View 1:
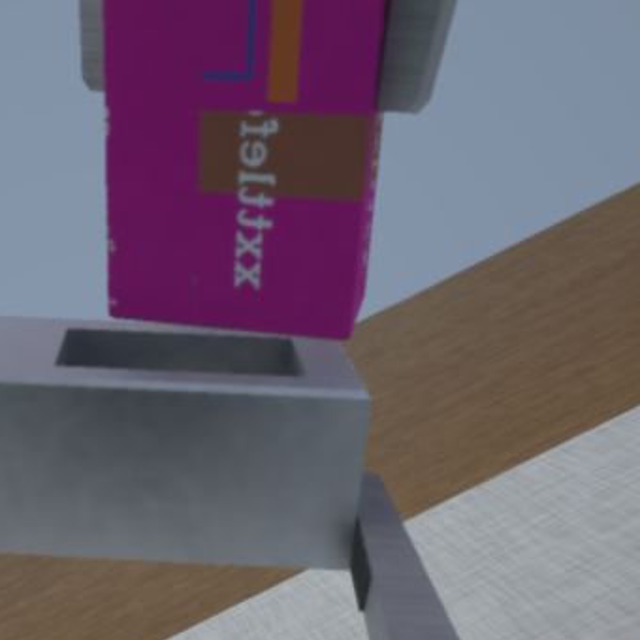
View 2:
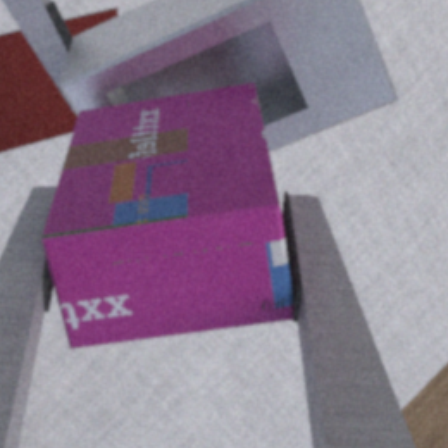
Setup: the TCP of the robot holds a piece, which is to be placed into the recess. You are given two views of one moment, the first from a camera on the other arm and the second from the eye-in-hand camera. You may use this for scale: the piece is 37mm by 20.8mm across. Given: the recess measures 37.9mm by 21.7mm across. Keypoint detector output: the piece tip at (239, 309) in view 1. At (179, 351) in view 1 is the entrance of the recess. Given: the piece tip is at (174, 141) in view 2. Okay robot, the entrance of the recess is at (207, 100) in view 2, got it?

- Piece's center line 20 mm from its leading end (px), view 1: (244, 182)
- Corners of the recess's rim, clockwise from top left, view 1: (67, 328), (290, 337), (307, 377), (54, 366)
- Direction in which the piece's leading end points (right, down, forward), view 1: [0.01, 0.89, 0.45]
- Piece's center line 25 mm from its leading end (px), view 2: (172, 190)
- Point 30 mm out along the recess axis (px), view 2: (210, 168)
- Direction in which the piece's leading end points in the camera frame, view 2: [0.05, -0.44, 0.90]
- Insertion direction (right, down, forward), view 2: [0.05, -0.52, 0.85]
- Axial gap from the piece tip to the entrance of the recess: 6.5 mm
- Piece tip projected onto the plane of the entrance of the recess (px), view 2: (174, 127)
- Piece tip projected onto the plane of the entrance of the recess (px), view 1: (235, 348)

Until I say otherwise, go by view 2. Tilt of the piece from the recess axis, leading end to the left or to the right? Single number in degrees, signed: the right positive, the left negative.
0

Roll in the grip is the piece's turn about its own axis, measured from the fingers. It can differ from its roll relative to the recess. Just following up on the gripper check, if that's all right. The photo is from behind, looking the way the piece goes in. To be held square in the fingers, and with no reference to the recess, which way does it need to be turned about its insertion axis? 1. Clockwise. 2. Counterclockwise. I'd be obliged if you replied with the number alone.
1

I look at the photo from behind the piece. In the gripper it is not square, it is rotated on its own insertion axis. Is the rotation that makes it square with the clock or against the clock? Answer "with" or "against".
with

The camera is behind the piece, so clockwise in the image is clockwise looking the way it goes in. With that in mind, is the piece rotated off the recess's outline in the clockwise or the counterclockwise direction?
It's rotated off in the clockwise direction.

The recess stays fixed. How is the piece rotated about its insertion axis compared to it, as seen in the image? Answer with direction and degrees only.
clockwise 16 degrees

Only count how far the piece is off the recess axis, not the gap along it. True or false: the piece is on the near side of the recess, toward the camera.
False

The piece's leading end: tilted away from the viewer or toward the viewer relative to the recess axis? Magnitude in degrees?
5° away

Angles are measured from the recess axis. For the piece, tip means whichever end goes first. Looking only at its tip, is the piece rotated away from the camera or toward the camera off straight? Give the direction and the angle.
Away from the camera, 5°

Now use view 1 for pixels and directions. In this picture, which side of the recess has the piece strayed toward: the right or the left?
It has strayed toward the right.
